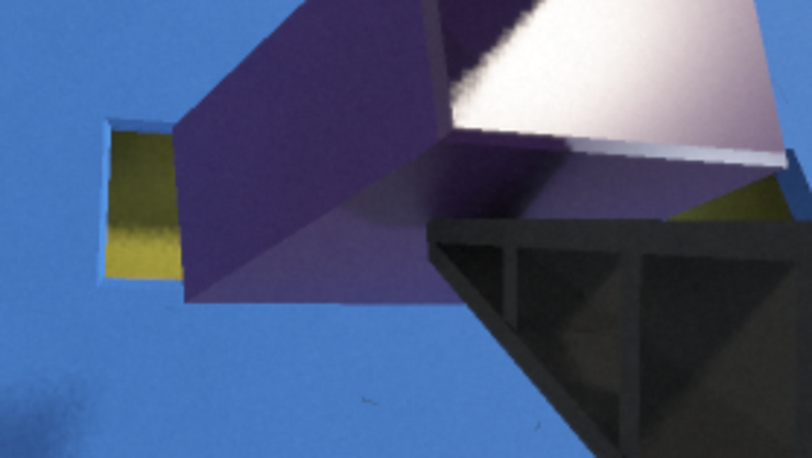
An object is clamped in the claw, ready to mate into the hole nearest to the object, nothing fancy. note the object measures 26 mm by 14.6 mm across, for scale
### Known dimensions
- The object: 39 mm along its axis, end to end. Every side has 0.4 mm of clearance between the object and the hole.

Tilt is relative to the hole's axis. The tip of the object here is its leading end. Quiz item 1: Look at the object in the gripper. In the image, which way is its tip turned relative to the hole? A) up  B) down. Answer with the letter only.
B
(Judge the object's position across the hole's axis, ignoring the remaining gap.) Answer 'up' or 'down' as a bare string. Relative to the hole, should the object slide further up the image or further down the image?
up
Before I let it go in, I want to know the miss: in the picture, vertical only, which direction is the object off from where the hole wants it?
Down
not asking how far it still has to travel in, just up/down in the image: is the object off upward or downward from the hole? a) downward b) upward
a
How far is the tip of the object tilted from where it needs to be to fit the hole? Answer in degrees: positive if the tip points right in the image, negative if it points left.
-9.3°
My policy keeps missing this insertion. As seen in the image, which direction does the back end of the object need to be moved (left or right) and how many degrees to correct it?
Left, 9.3 degrees
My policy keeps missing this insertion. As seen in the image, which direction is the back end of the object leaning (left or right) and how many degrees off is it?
Right, 9.3 degrees
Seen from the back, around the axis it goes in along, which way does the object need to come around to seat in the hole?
Clockwise
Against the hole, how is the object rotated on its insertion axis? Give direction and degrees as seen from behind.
Anticlockwise 1.7°
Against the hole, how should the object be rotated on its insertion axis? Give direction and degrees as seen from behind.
Clockwise 1.7°
